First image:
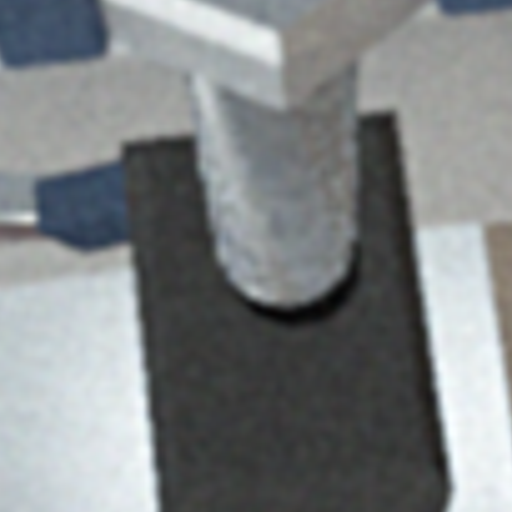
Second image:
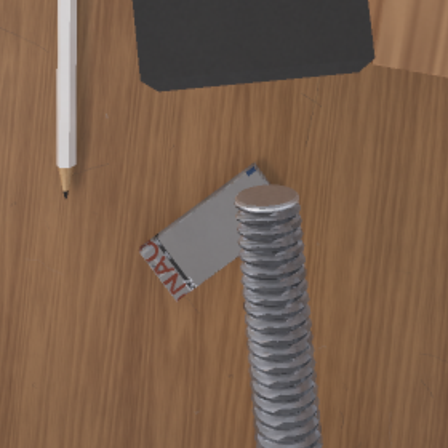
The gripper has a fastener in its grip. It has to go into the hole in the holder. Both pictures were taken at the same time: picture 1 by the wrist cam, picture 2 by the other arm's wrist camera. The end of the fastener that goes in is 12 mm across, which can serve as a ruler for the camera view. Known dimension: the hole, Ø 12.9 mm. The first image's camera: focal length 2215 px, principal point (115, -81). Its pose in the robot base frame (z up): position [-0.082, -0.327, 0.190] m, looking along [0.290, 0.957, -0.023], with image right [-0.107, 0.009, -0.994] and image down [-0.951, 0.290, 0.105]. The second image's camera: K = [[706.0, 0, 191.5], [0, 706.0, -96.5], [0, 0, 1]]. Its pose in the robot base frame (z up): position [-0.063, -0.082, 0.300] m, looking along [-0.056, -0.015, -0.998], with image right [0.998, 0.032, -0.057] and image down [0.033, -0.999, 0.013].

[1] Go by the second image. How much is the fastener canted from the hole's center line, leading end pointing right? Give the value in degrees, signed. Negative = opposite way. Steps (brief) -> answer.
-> Leading end at (266, 195)
30 mm back along its center line: (282, 367)
If it were straight, that would be at (285, 367)
The difference has a component of 3.3 px left
At about 5.66 px/mm, that's 3.3 / 5.66 = 0.6 mm
Its back end leans asin(0.6 / 30) = 1° that way, so its leading end points right
So: 1
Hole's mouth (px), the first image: (295, 263)
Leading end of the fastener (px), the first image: (285, 238)
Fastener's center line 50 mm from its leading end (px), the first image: (269, 38)
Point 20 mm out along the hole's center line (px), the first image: (291, 201)
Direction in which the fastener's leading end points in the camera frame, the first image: [0.09, 0.40, 0.91]
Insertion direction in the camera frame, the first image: [0.09, 0.41, 0.91]
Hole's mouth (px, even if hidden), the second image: (274, 65)
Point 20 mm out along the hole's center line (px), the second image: (286, 176)
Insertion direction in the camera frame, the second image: [-0.11, -0.99, 0.06]
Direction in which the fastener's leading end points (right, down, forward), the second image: [-0.09, -0.99, 0.06]
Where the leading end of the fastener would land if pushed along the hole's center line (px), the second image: (252, 68)
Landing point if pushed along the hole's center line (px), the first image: (290, 305)

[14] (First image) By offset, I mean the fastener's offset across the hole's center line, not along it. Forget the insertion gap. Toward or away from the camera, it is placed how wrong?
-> Too much toward the camera
